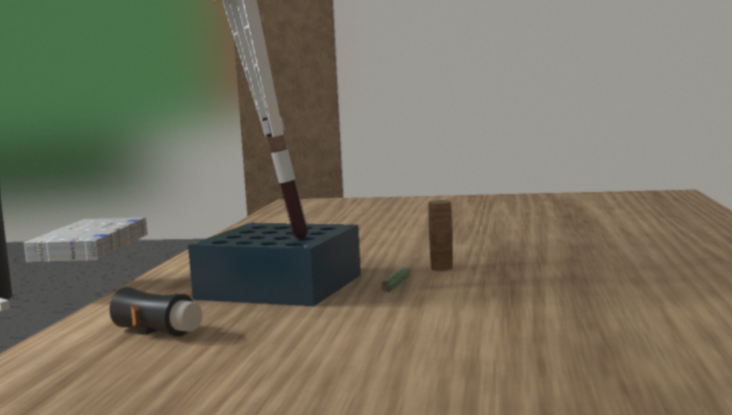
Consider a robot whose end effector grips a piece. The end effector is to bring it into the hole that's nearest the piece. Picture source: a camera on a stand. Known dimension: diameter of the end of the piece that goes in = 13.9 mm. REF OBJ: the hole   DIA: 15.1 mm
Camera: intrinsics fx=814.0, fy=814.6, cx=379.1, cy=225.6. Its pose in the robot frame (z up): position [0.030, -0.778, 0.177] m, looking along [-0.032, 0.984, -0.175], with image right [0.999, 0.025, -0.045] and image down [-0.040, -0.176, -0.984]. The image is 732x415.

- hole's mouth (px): (306, 238)
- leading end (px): (302, 239)
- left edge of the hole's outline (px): (297, 239)
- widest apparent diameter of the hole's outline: 18 px
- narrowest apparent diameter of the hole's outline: 3 px
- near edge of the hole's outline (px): (306, 240)
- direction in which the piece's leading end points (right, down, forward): [0.23, 0.95, 0.19]
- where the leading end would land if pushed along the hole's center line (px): (302, 239)

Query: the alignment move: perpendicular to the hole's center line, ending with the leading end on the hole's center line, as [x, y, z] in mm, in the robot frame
[3.0, 3.7, 0.0]

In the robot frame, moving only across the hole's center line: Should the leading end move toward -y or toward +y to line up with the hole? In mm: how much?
Unclear from this view: somewhere between 2 mm -y and 14 mm +y. A closer look or another angle would help.

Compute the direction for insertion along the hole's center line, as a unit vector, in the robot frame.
[0.00, 0.00, -1.00]

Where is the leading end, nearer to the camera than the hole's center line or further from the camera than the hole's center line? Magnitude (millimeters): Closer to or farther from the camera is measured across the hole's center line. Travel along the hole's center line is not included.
Hard to tell from this view: probably between 6 mm nearer and 13 mm further. I'd look again from closer, or from another side.

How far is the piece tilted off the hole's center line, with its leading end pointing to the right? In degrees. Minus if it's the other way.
+10.8

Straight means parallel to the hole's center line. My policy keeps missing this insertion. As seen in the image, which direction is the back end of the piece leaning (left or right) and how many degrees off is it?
Left, 10.8 degrees
